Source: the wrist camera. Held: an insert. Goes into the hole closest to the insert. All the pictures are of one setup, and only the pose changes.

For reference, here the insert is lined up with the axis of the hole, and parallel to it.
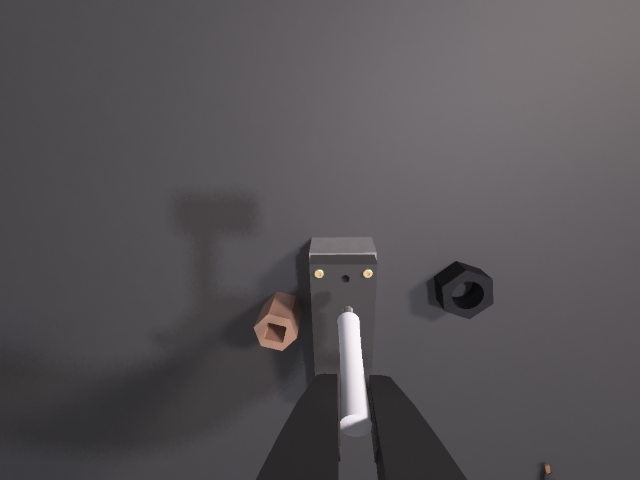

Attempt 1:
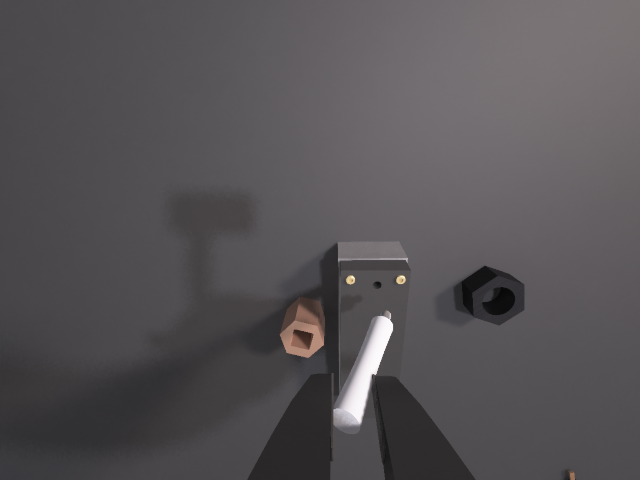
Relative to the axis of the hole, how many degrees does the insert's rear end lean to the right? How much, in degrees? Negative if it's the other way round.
-21
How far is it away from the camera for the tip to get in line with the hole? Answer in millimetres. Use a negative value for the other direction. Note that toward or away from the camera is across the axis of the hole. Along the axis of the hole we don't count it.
1.1
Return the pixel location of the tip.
(386, 314)
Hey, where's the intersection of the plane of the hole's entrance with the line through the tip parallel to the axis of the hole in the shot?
(377, 283)

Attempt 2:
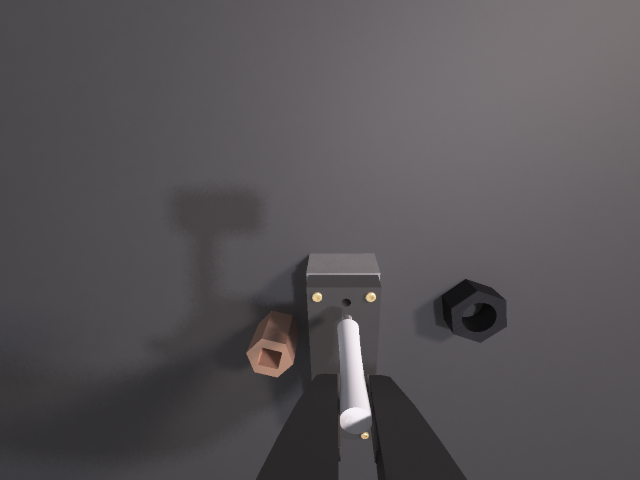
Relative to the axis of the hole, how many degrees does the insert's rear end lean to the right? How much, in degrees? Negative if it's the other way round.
1
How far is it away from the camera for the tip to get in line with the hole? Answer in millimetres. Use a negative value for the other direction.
-1.3
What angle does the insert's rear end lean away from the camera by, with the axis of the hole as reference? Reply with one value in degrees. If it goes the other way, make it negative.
-7
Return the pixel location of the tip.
(347, 318)
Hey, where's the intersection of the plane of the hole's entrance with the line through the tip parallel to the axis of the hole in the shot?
(346, 304)

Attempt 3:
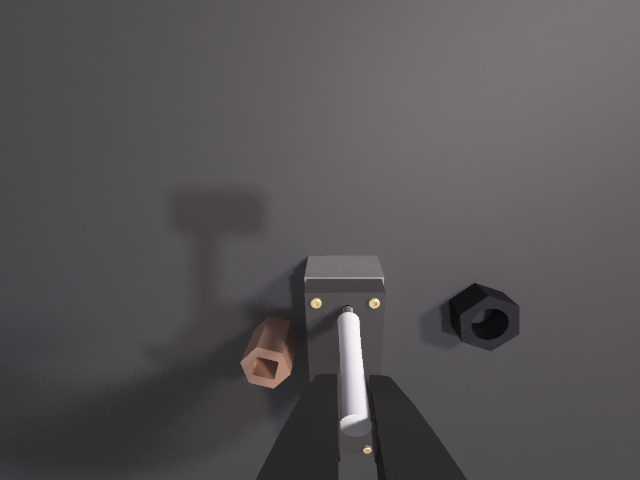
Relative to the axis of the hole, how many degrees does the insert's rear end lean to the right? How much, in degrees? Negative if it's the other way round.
0
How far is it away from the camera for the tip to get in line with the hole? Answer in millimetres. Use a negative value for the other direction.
0.0
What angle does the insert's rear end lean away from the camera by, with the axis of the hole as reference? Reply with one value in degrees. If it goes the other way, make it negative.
0
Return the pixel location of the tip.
(347, 309)
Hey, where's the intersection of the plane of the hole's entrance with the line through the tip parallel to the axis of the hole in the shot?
(347, 309)

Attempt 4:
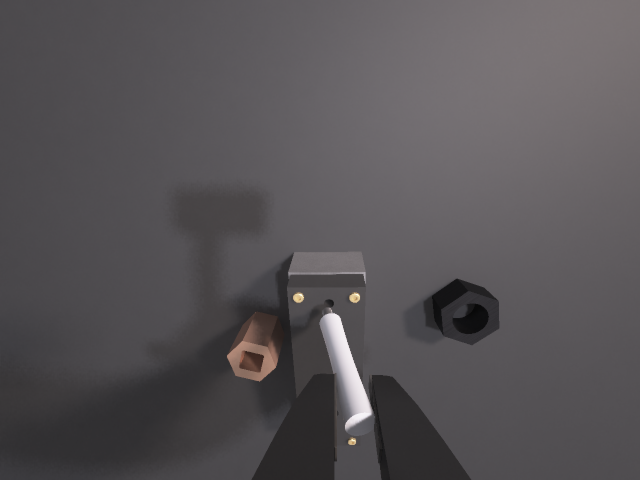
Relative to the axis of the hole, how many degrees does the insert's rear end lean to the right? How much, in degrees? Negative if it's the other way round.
12
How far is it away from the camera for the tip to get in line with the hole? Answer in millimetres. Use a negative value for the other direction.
-0.9
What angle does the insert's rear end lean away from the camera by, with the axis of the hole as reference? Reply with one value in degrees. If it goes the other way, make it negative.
-1
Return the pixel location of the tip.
(326, 311)
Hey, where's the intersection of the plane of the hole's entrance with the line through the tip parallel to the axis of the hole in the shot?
(327, 304)
